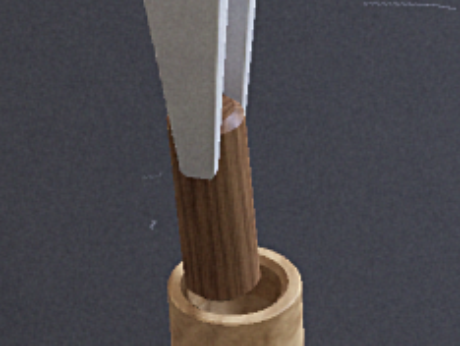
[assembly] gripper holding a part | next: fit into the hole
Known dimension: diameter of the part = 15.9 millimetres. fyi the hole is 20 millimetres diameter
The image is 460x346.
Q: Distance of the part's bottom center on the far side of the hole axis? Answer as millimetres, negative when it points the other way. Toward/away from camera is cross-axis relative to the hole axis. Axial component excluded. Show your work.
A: Bottom at [223, 283], hole at [234, 282]
Gap along the axis ≈ 0.4 mm
Pushed straight in, it lands at [223, 285]
Its miss has a component of 2.1 px to the near side
Scale that way ≈ 2.85 px/mm
Offset = 2.1 / 2.85 = 0.7 mm
=> -0.7

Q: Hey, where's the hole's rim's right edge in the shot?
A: [281, 280]

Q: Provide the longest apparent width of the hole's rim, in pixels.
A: 95

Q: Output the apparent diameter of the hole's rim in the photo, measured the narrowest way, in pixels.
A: 56

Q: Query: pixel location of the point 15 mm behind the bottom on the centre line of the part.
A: [216, 224]

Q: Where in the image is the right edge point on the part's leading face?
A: [252, 281]

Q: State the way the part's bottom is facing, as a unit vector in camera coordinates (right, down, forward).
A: [0.11, 0.89, 0.43]

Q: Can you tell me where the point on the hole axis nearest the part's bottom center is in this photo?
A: [234, 281]
